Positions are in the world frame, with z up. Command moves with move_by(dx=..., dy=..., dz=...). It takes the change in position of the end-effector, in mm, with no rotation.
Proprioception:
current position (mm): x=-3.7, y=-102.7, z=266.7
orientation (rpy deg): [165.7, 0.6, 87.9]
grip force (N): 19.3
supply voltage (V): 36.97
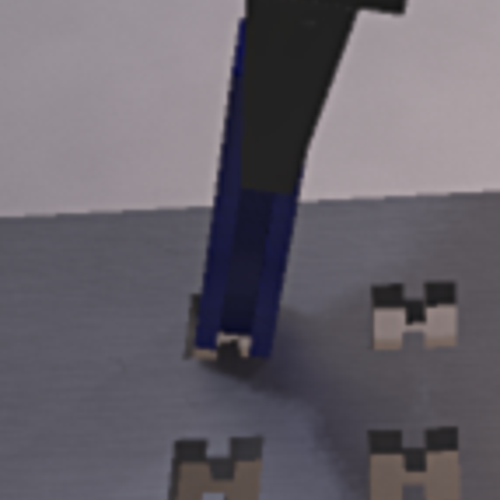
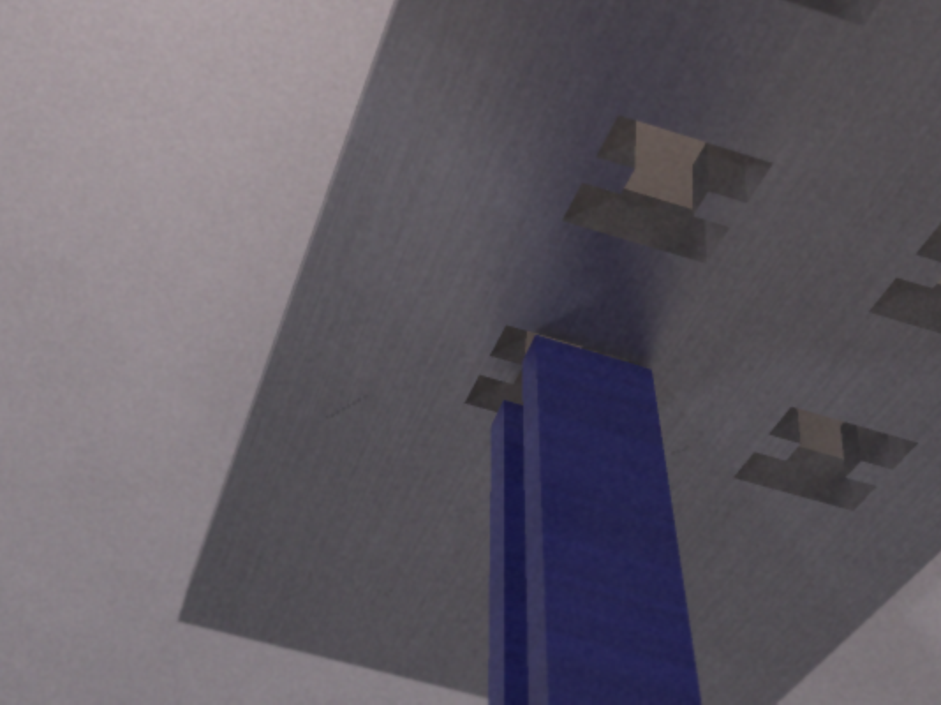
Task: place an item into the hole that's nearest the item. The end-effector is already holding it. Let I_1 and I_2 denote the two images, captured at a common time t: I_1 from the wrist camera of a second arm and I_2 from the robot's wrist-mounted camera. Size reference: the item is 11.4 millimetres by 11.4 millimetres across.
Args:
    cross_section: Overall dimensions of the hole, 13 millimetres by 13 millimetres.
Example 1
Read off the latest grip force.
19.3 N
